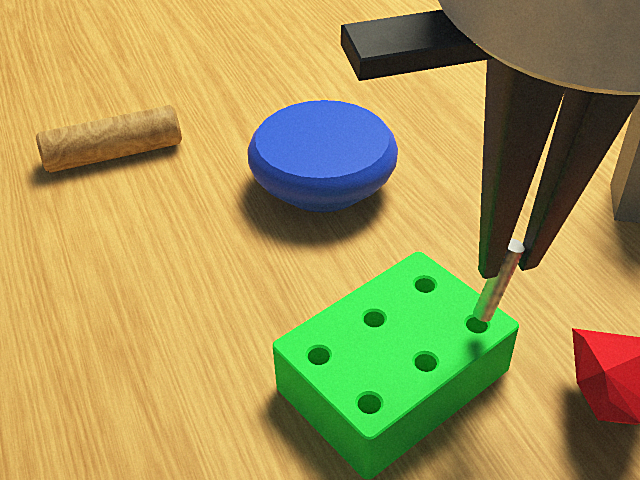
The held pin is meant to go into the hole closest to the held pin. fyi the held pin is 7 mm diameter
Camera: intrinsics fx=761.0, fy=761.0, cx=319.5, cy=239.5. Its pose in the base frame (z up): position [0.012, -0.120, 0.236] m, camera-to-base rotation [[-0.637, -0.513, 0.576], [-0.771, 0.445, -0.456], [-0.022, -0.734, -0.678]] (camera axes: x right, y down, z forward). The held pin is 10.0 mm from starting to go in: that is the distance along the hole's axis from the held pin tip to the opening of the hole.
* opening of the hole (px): (477, 323)
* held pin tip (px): (482, 314)
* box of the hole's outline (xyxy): [466, 315, 488, 331]
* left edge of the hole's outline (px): (466, 321)
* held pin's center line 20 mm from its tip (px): (501, 272)
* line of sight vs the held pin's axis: 50°
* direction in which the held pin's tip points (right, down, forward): [-0.19, 0.76, 0.63]
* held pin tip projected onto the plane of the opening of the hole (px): (479, 333)
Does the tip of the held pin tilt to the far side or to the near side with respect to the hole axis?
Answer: near side
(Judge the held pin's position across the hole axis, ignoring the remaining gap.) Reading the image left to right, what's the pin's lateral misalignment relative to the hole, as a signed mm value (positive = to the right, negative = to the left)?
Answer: +1 mm
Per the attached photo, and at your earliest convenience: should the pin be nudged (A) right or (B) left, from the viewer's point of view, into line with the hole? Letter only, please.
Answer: B
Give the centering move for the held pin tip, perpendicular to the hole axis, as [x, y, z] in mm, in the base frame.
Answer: [3.4, -2.8, 0.0]
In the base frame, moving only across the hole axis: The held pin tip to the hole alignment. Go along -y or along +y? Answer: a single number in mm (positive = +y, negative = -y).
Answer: -3
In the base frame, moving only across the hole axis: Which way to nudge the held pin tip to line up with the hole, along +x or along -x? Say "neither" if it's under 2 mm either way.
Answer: +x
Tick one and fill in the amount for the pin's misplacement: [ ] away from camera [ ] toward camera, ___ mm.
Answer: Toward camera, 4 mm
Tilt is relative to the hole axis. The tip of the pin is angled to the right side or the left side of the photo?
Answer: It is angled to the left side.
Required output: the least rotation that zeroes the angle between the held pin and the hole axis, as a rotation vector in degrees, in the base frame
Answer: [-11, 5, 0]
